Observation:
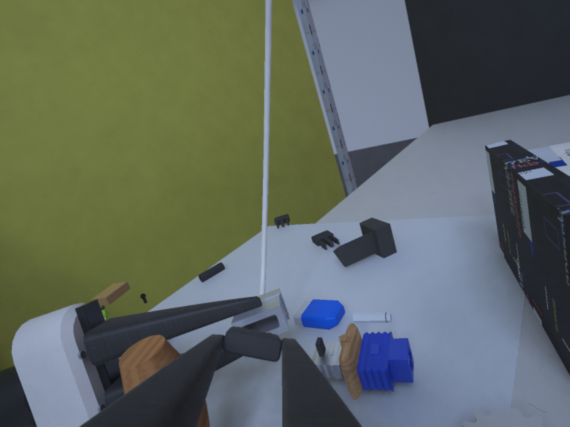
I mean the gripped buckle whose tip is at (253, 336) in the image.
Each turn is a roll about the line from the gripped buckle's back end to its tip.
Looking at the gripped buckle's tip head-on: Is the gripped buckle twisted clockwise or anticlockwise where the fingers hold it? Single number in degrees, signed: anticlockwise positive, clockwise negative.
7.7

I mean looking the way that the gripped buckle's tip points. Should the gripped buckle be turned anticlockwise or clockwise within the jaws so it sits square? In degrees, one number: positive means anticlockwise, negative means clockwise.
7.7
